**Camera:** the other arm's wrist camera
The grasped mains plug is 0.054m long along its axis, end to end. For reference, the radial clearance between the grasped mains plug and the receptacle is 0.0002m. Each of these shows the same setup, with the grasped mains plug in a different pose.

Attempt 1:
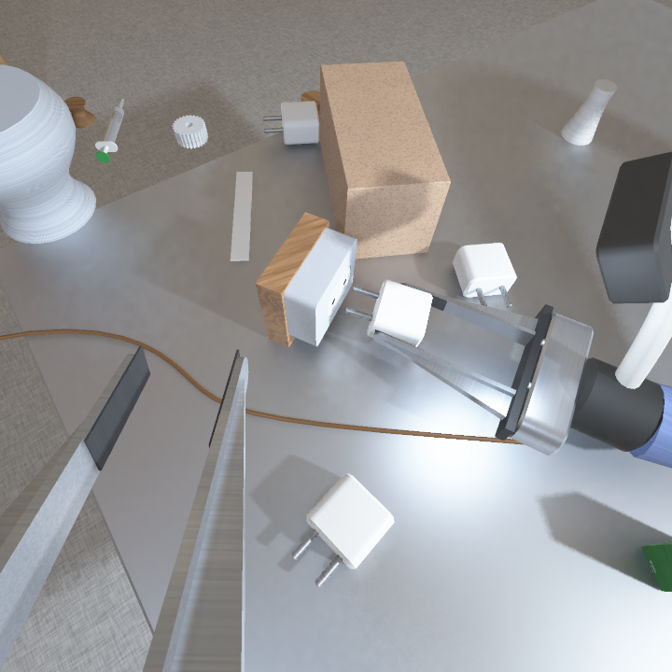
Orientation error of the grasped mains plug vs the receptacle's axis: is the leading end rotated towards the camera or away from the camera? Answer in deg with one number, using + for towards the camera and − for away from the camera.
10
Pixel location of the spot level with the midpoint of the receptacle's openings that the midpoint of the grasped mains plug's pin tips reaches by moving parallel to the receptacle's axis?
(338, 294)
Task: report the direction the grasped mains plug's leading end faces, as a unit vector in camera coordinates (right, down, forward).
[-0.95, -0.31, 0.02]
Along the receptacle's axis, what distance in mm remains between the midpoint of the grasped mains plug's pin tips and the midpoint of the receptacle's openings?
8.7 mm

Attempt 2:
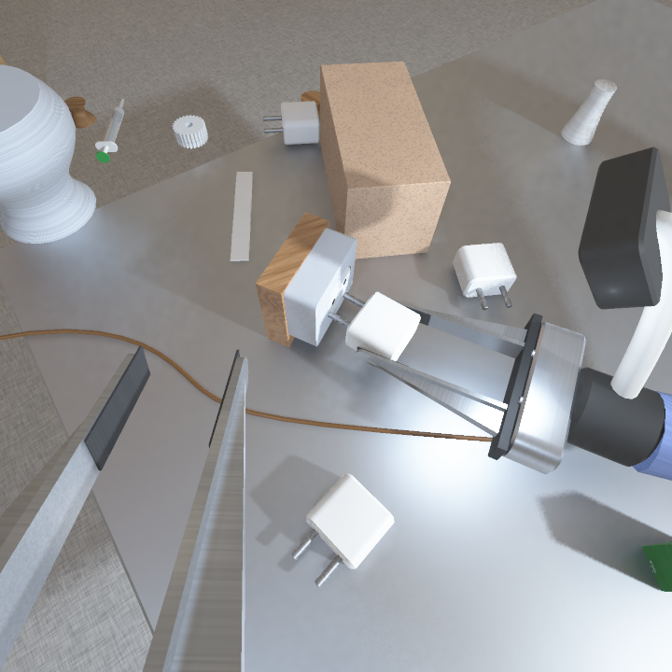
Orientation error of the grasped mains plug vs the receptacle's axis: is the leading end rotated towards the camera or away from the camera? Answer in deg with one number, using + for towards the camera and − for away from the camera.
-4
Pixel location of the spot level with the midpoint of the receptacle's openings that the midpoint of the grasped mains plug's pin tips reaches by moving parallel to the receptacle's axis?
(332, 302)
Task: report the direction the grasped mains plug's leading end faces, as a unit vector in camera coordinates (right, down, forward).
[-0.84, -0.50, 0.24]
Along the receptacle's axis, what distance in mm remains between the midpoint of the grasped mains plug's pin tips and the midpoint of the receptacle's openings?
3.0 mm

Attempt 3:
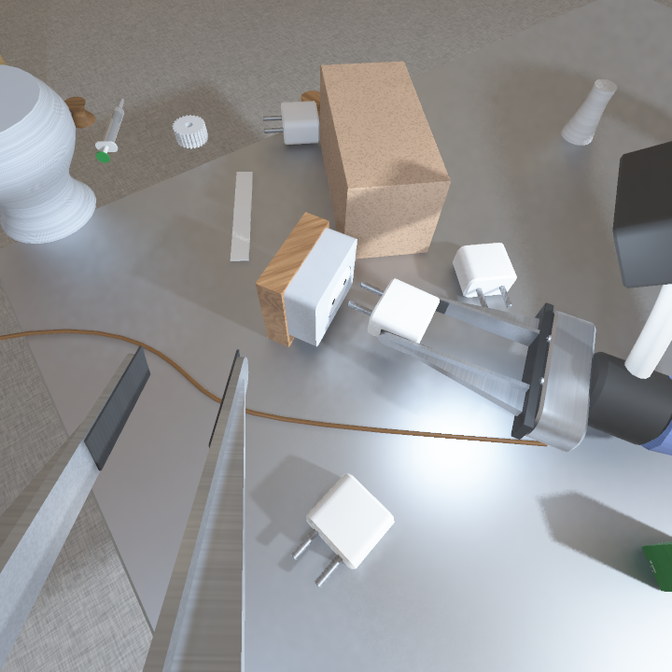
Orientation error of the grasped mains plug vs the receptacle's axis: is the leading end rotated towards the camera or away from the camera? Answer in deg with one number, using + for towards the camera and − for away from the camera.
-1
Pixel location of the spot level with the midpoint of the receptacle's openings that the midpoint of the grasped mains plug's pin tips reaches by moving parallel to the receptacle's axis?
(340, 287)
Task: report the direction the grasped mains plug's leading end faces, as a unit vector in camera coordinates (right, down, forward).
[-0.88, -0.43, 0.19]
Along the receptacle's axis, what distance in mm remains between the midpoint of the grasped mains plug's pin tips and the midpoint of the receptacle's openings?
11.0 mm

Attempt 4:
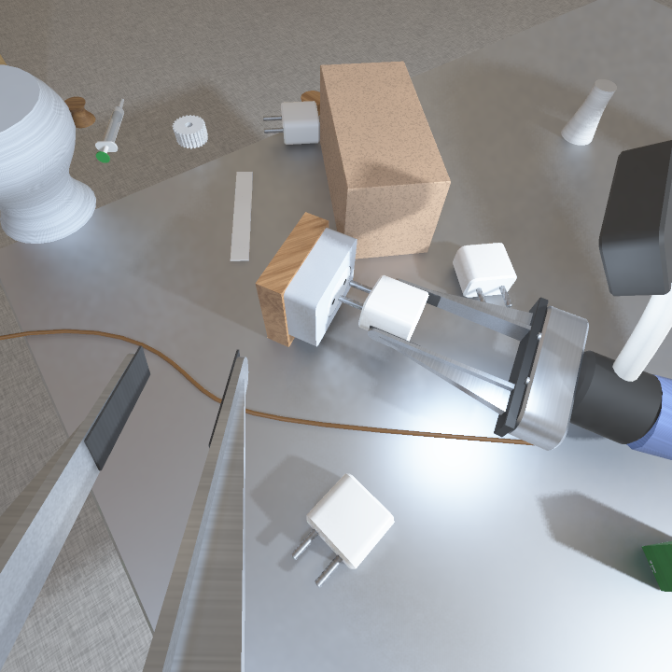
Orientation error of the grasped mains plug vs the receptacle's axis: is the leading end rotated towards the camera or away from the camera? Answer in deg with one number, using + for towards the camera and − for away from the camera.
0
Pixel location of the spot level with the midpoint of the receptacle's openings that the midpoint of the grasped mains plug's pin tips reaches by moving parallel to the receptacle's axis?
(339, 288)
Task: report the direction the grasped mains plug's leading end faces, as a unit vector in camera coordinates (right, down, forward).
[-0.90, -0.39, 0.18]
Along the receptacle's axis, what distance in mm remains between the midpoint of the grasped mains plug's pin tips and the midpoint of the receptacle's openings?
3.7 mm

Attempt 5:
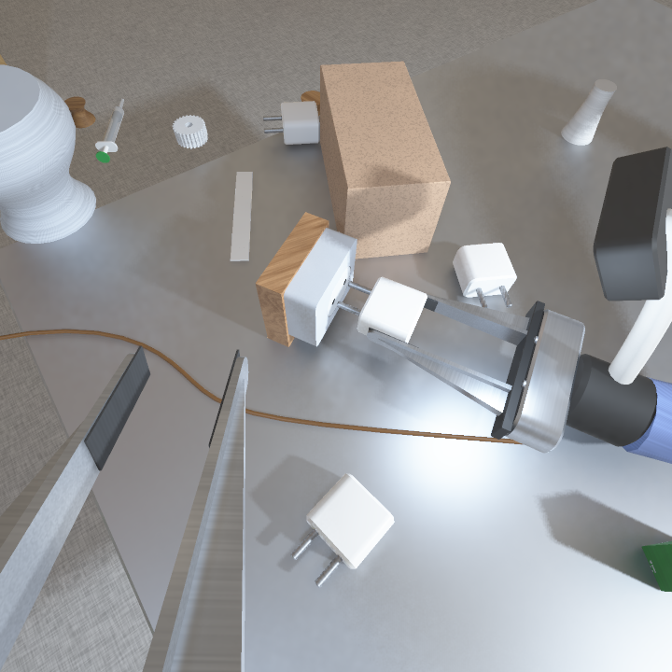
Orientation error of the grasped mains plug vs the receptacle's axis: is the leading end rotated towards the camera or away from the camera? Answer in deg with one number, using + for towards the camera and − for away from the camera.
0
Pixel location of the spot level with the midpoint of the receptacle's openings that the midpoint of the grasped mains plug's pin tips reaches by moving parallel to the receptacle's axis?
(339, 291)
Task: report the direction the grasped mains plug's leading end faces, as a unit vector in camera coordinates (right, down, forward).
[-0.90, -0.39, 0.18]
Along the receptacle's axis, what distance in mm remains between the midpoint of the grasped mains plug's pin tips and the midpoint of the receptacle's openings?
3.3 mm

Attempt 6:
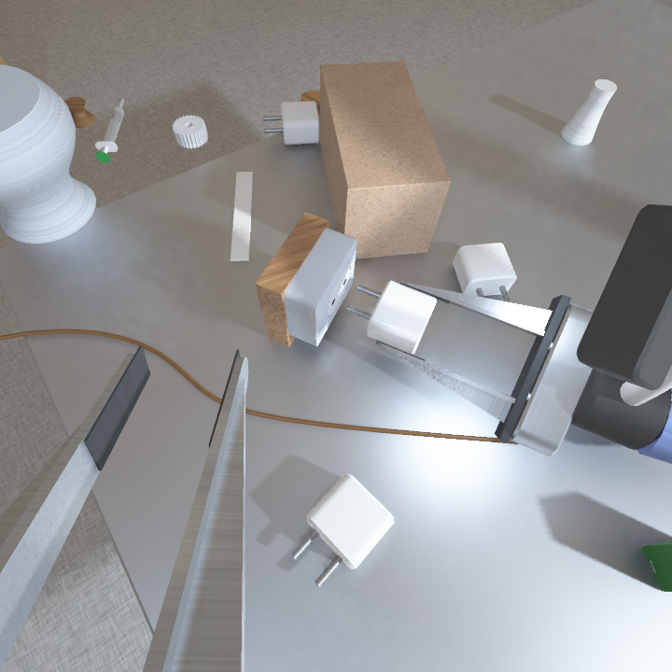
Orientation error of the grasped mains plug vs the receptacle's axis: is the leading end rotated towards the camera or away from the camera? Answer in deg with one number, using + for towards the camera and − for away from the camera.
0
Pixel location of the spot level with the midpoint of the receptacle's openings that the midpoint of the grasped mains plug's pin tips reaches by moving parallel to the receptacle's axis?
(339, 291)
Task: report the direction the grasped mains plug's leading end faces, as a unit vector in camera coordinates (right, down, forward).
[-0.90, -0.39, 0.18]
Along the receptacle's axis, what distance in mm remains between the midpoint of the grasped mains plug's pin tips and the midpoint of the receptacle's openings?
10.1 mm

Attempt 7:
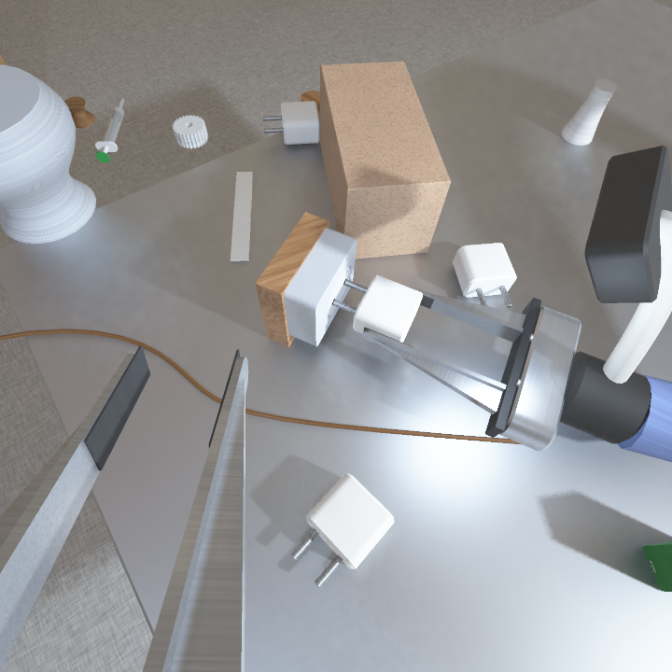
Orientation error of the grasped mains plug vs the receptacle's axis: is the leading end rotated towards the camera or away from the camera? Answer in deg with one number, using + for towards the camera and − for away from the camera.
0
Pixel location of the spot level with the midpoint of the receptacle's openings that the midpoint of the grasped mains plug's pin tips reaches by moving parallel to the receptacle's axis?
(339, 291)
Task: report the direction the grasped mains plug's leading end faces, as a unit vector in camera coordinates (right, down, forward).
[-0.90, -0.39, 0.18]
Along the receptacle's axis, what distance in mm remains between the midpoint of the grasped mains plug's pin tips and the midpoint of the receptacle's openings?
0.2 mm

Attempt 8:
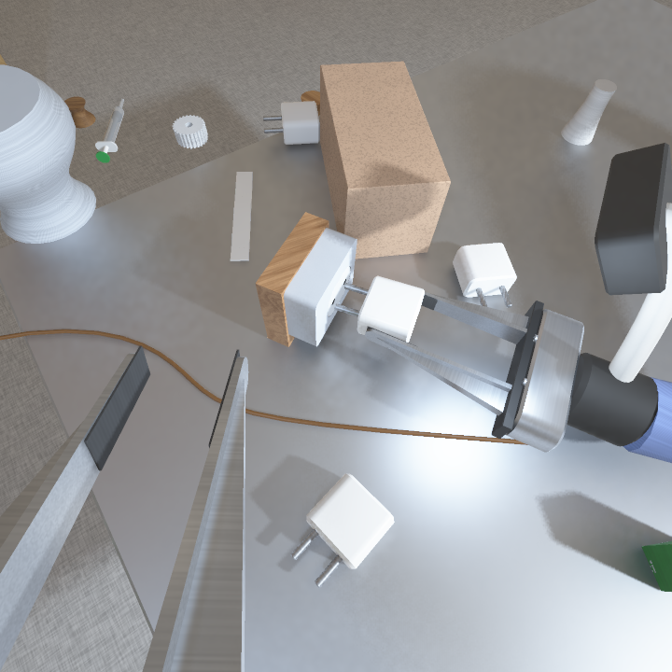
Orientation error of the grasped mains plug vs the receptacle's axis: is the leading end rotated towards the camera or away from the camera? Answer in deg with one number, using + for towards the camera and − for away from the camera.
0
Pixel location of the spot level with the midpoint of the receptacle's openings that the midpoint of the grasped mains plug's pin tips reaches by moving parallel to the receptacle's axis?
(337, 294)
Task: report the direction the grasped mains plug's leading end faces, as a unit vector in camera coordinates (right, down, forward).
[-0.93, -0.30, 0.19]
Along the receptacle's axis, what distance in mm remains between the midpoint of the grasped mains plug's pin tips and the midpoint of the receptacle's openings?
2.5 mm
